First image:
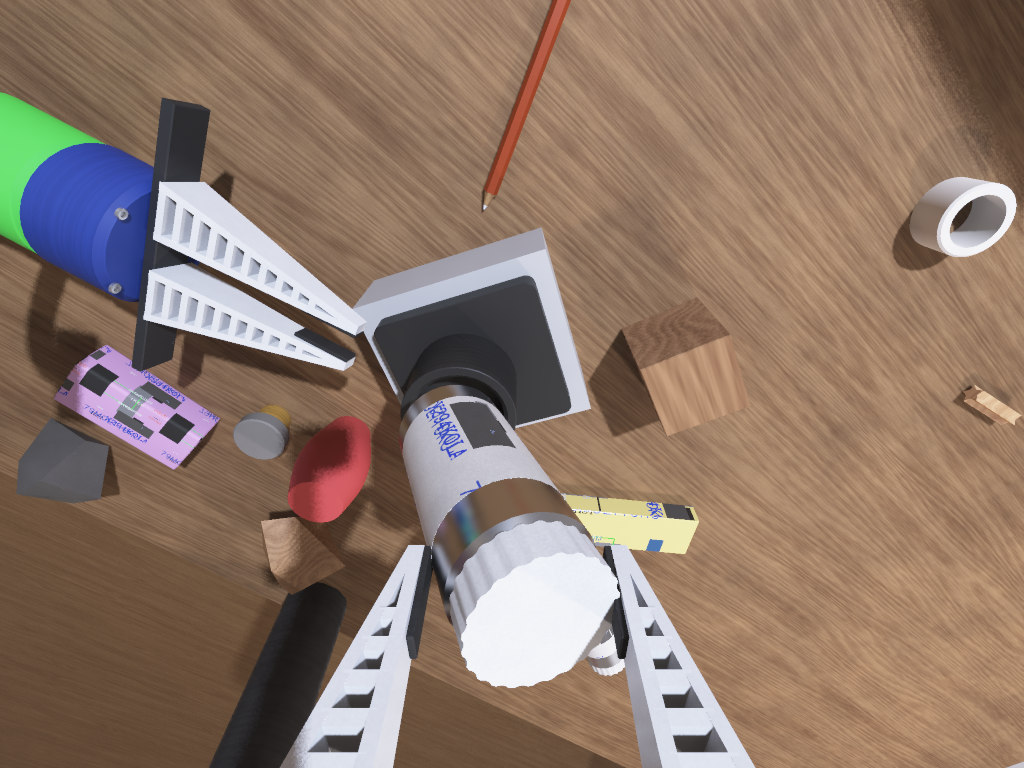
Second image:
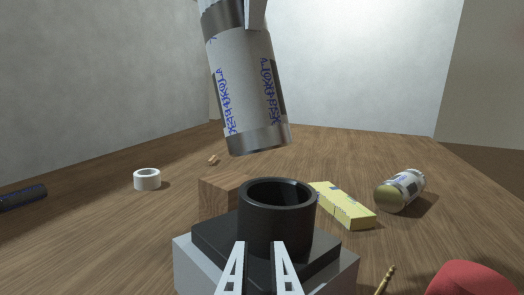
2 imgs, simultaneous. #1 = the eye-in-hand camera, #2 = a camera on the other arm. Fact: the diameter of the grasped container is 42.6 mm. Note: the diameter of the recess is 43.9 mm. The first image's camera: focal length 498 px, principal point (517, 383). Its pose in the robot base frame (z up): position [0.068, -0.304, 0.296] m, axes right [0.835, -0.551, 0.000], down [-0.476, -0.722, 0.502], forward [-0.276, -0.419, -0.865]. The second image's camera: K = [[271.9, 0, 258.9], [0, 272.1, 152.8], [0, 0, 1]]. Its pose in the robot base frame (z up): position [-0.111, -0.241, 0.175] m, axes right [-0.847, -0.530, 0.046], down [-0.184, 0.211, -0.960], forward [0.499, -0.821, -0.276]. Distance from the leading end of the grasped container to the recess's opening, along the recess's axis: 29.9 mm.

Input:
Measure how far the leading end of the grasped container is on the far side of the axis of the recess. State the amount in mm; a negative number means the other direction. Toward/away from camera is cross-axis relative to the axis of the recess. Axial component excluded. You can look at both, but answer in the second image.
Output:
-6.2

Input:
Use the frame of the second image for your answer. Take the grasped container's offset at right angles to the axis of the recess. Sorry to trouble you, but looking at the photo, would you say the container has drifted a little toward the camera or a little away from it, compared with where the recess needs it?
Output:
toward

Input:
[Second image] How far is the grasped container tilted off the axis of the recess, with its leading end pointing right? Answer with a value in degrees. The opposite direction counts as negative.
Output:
16

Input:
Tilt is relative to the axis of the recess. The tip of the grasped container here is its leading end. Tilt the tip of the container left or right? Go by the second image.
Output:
Left

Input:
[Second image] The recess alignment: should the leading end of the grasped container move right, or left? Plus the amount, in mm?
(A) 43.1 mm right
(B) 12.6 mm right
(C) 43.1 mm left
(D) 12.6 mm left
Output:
B

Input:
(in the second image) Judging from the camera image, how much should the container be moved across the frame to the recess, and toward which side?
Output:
12.6 mm toward the right

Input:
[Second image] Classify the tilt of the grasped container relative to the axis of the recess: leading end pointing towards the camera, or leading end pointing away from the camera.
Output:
towards
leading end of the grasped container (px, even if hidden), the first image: (450, 430)
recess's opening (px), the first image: (458, 418)
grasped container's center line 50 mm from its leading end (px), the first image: (483, 497)
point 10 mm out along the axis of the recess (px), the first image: (456, 430)
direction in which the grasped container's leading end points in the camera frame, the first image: [-0.33, -0.36, 0.87]
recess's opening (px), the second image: (277, 190)
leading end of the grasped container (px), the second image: (261, 151)
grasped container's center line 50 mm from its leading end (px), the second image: (245, 76)
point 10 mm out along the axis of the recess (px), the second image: (278, 177)
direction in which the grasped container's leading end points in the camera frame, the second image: [0.21, 0.98, 0.02]
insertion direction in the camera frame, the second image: [-0.05, 0.96, 0.28]
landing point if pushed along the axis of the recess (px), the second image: (259, 193)
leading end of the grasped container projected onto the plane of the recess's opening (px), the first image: (457, 393)

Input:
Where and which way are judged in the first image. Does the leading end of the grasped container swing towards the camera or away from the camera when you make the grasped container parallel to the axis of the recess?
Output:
towards

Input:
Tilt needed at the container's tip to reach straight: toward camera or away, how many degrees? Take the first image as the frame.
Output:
Toward, 12°
